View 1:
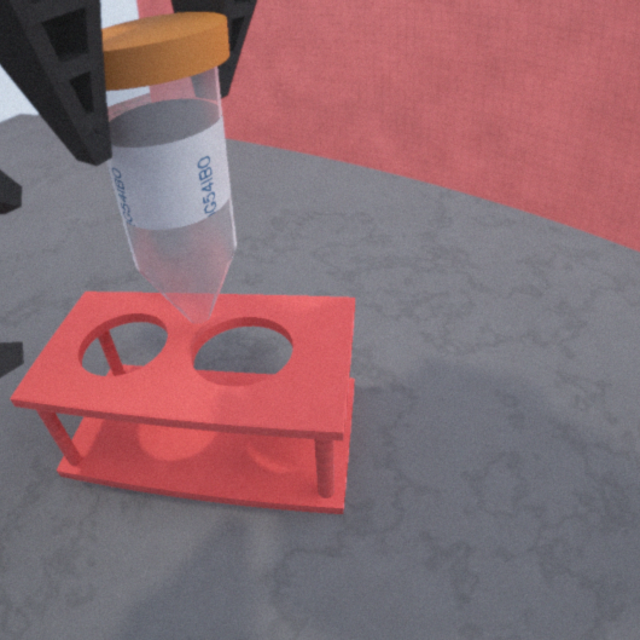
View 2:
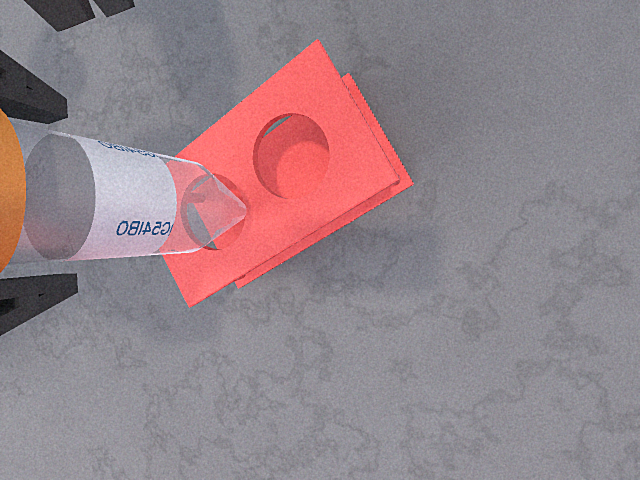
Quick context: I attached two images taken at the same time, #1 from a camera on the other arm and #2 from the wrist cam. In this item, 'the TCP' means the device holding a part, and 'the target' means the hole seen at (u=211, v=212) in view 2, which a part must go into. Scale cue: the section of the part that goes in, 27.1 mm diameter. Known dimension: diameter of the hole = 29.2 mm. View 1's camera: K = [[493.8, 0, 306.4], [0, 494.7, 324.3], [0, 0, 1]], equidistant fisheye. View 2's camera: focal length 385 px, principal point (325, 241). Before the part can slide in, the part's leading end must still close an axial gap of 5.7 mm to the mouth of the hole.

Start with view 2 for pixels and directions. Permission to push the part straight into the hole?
Not yet. Swing the part's back end 4 deg down in the image and 6 deg towards the camera, pivoting on its tip. Shift the part 15.4 mm away from the camera. Then slide it straight in.
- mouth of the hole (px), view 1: (241, 349)
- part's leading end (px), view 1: (199, 315)
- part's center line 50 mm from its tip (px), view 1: (167, 160)
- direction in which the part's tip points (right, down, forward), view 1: [0.01, 0.69, 0.72]
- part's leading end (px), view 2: (238, 210)
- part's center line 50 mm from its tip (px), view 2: (101, 200)
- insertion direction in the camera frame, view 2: [0.34, -0.10, 0.94]
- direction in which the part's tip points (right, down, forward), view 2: [0.44, -0.02, 0.90]
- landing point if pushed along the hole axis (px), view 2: (247, 210)
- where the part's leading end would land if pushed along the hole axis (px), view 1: (202, 330)
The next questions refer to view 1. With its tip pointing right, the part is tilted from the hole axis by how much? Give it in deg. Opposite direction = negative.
-1
